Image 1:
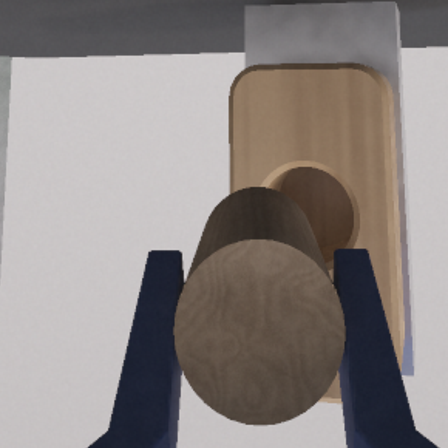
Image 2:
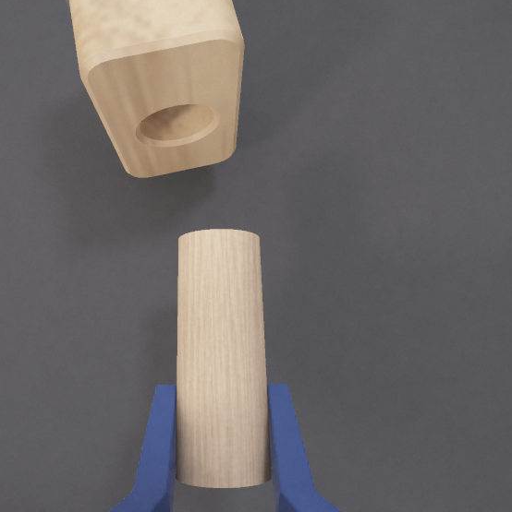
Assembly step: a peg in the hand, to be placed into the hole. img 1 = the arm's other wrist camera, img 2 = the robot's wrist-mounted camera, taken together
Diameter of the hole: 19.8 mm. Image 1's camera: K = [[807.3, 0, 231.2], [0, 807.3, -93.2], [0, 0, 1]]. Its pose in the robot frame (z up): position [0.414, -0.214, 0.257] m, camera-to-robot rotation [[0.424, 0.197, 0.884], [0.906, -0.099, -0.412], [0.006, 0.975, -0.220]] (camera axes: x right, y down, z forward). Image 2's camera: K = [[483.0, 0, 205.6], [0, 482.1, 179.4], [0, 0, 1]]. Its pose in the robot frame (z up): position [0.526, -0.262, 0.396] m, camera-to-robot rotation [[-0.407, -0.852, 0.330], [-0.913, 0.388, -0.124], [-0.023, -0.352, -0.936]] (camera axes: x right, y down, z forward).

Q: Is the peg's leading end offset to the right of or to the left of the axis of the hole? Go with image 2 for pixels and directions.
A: Right

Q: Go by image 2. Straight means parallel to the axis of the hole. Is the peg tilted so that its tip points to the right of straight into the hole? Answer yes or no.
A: yes

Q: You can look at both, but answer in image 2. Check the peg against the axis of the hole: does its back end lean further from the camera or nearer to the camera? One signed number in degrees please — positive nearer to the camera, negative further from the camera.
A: 1

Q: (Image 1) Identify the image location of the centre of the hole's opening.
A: [305, 216]

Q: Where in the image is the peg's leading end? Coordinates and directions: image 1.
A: [257, 245]

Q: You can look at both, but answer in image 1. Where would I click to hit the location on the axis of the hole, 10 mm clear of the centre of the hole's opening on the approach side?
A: [298, 224]

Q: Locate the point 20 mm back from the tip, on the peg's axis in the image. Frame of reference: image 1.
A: [258, 271]

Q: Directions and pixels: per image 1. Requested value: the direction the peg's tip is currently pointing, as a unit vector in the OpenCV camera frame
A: [0.03, 0.21, 0.98]

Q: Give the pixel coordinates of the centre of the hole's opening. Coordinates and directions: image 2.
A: [178, 127]

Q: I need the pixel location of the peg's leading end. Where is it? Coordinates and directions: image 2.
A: [218, 239]

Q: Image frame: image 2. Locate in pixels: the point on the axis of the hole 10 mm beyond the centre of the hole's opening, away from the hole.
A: [185, 161]

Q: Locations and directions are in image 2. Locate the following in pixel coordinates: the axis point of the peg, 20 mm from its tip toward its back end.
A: [220, 327]

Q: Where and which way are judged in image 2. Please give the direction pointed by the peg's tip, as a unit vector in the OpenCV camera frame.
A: [-0.01, -0.93, 0.36]

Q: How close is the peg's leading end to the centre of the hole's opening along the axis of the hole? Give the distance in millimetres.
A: 32 mm

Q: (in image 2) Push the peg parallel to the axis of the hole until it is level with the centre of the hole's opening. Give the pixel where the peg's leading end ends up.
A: [192, 123]

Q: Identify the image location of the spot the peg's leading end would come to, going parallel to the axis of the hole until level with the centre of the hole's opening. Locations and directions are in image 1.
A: [288, 217]
